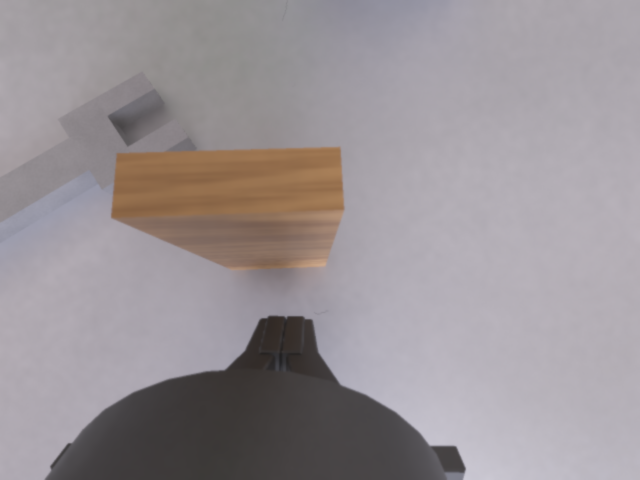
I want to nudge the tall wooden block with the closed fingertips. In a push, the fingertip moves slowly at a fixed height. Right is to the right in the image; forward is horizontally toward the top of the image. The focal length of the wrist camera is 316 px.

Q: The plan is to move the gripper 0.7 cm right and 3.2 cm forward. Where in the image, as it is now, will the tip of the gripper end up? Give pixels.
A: [304, 247]

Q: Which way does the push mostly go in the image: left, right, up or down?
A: up

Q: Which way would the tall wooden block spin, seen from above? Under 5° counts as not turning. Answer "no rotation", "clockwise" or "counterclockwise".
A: counterclockwise
